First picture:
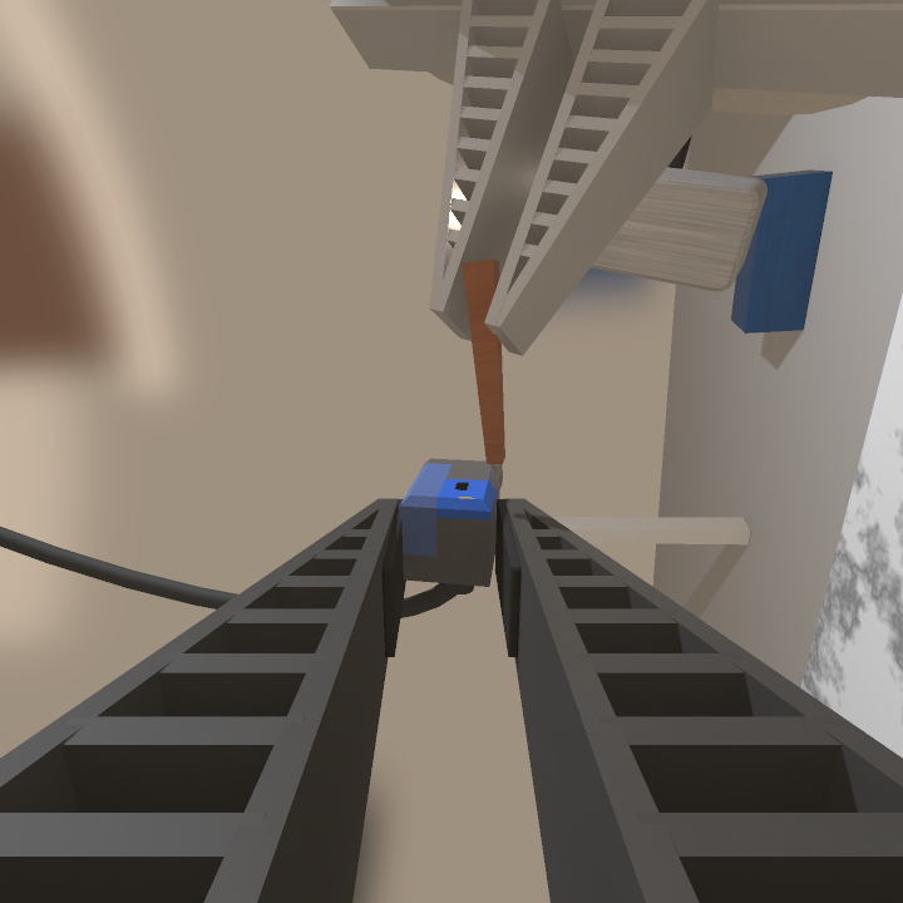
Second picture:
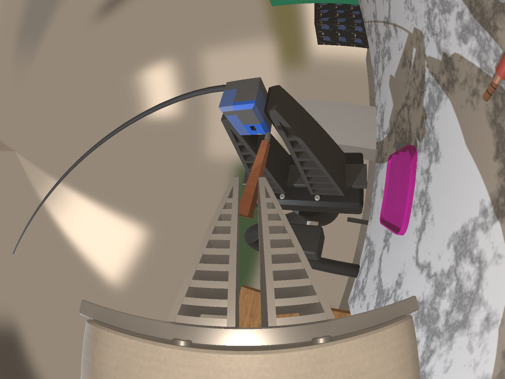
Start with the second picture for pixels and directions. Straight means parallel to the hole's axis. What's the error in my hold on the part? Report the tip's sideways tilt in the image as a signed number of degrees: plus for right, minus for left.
6°
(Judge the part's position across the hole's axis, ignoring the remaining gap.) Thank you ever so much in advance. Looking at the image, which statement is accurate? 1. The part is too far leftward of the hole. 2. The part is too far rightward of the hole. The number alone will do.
2
